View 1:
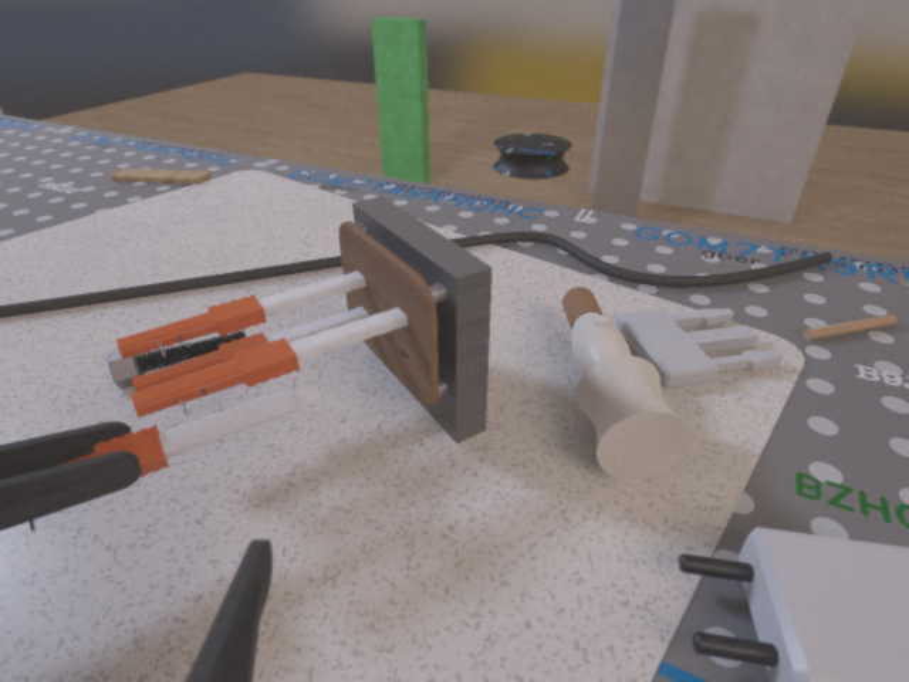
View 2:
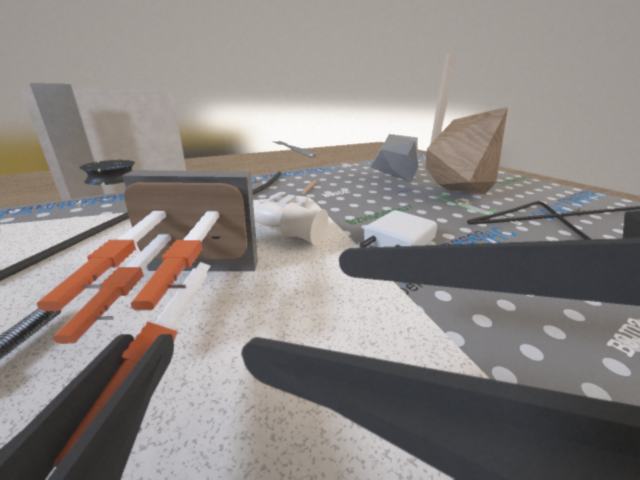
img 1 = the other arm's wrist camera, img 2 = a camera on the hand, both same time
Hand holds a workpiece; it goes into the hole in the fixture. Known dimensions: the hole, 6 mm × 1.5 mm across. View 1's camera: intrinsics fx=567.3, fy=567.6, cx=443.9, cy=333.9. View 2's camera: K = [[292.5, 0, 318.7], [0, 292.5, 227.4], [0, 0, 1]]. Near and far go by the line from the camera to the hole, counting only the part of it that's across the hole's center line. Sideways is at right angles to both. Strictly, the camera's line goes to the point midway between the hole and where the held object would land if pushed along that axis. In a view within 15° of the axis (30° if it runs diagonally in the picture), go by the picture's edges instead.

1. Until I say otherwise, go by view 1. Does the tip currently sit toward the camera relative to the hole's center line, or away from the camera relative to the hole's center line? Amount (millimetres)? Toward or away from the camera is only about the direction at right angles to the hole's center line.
toward, 3 mm
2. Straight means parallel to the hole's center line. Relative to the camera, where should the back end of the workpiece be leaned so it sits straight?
Toward the camera
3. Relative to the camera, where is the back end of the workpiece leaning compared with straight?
Away from the camera
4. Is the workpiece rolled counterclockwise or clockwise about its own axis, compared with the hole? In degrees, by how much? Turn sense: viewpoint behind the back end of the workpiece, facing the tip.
Unclear from this view: somewhere between 38° clockwise and 7° clockwise. A closer look or another angle would help.
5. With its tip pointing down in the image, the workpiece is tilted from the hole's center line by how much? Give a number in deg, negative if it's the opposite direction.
1
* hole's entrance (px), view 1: [404, 354]
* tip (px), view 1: [318, 391]
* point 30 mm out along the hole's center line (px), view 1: [311, 388]
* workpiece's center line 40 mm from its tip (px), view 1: [165, 444]
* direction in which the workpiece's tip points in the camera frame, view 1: [0.87, -0.29, 0.41]
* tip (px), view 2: [205, 264]
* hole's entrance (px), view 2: [216, 237]
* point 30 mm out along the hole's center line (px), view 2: [197, 267]
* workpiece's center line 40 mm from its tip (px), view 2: [162, 329]
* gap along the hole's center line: 29 mm
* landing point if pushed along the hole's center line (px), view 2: [222, 235]
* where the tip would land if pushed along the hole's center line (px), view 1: [410, 357]
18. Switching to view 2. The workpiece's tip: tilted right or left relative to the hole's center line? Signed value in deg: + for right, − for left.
2
